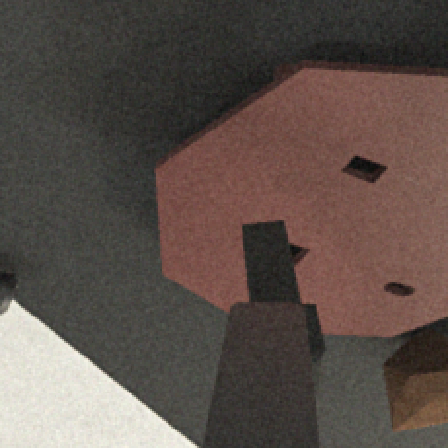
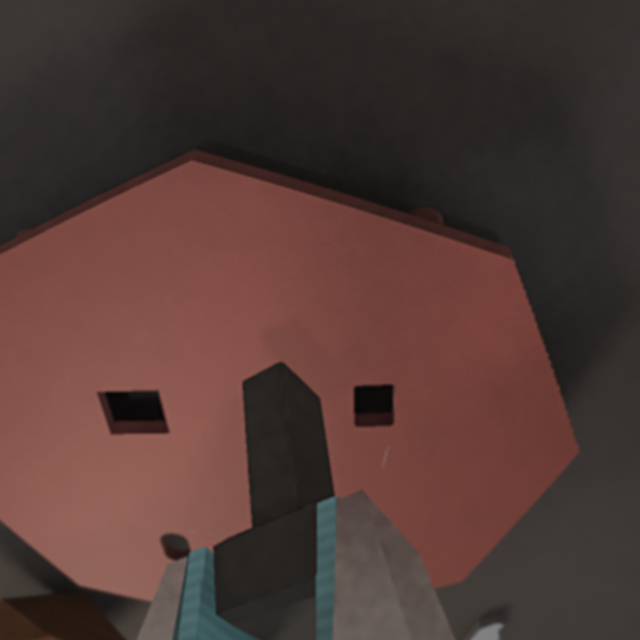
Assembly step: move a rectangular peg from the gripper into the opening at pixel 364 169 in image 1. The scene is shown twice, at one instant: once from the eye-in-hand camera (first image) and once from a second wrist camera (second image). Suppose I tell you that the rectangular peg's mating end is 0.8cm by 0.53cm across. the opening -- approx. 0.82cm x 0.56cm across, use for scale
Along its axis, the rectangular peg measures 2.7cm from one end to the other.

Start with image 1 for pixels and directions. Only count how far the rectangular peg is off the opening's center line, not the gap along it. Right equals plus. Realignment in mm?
20.6 mm
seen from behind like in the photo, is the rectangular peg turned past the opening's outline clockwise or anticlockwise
anticlockwise
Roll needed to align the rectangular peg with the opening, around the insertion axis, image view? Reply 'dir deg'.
cw 29
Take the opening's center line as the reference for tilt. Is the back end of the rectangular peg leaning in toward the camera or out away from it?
toward
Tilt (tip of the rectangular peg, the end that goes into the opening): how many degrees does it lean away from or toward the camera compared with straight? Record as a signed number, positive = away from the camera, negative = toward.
3°
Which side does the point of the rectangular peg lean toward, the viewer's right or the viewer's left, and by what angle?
The viewer's left, 6°
